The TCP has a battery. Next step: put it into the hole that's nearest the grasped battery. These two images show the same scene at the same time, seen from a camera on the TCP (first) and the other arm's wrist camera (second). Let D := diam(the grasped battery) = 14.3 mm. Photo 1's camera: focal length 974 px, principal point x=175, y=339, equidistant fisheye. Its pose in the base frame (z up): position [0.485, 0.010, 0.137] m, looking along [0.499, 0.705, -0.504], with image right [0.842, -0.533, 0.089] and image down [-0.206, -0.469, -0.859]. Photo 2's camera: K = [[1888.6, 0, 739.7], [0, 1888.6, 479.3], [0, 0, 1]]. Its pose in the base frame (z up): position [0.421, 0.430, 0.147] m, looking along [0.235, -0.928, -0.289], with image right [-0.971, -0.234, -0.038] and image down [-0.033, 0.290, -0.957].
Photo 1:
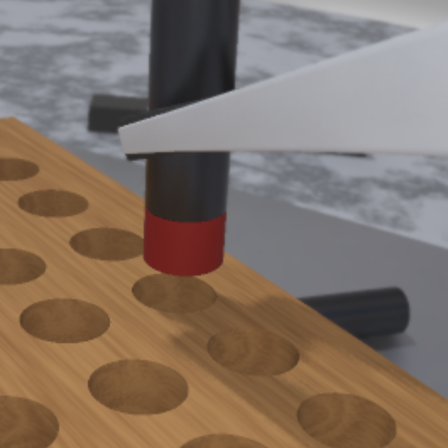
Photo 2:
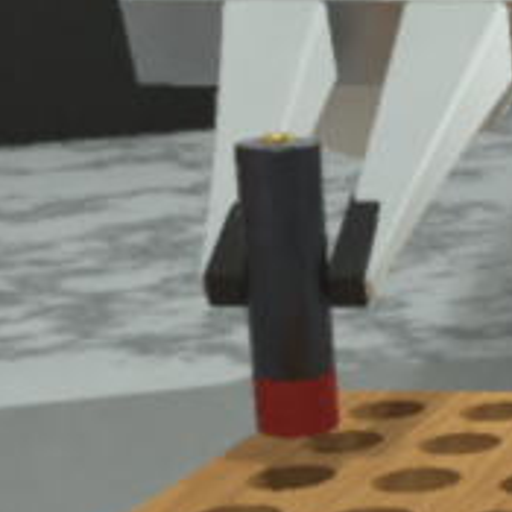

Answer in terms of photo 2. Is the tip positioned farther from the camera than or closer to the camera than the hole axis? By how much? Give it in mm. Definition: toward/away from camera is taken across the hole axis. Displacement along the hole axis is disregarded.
Farther, 2.2 mm

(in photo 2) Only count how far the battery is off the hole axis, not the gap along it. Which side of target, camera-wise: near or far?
Far.
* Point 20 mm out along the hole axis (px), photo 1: x=184, y=192
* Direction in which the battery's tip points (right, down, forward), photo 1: [-0.04, 0.86, 0.51]
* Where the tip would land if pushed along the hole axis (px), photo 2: x=303, y=472
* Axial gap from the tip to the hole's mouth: 8.3 mm
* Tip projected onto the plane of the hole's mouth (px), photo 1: x=178, y=300
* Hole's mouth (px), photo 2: x=291, y=477
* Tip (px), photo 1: x=183, y=259
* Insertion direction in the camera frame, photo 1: [-0.09, 0.86, 0.50]

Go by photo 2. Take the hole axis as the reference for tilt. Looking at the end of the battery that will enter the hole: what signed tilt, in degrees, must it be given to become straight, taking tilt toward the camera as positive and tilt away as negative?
2°
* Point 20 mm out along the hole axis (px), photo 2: x=278, y=366
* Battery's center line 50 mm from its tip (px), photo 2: x=277, y=142
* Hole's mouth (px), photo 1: x=174, y=292
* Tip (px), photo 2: x=298, y=427
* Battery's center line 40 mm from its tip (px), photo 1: x=193, y=39

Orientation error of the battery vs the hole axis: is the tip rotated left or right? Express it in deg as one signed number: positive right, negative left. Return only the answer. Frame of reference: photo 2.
-2

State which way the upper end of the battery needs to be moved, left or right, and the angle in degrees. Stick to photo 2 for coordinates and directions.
Left, 2 degrees

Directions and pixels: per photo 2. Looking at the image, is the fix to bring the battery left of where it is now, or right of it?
The fix is to bring it left.

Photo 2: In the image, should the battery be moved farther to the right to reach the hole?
No

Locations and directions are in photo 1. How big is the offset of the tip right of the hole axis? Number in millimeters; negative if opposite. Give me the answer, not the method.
1.0
